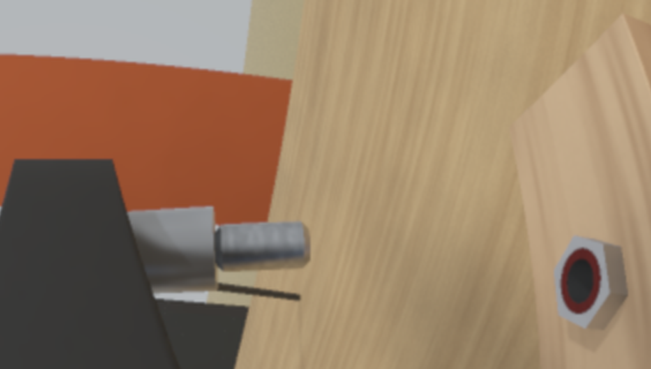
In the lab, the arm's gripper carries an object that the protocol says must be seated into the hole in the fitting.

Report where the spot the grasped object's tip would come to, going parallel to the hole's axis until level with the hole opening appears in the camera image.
(578, 276)
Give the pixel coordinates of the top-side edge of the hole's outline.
(582, 258)
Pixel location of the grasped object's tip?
(308, 244)
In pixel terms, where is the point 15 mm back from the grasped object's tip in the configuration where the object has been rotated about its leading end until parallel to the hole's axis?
(181, 231)
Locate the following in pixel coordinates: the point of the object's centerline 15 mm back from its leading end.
(181, 250)
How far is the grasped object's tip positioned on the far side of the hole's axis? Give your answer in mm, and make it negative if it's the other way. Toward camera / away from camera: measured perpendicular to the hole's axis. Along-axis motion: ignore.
0.5
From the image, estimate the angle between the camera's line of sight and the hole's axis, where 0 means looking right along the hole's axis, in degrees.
48°
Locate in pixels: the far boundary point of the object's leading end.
(307, 243)
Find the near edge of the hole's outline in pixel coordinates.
(594, 282)
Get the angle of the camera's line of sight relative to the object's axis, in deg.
84°
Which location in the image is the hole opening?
(580, 280)
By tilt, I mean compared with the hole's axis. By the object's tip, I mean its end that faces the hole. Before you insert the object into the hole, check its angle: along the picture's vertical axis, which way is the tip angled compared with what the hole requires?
Up
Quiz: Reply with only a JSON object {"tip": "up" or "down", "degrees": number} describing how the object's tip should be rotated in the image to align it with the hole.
{"tip": "down", "degrees": 8}
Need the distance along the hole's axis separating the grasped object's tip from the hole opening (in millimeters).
41.6 mm
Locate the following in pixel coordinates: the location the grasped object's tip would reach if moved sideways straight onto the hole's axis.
(309, 250)
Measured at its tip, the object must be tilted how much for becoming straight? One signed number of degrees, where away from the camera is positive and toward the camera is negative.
+11°
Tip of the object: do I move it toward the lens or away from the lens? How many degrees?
Away from the lens, 11°
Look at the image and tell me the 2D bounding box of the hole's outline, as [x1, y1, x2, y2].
[566, 258, 594, 303]
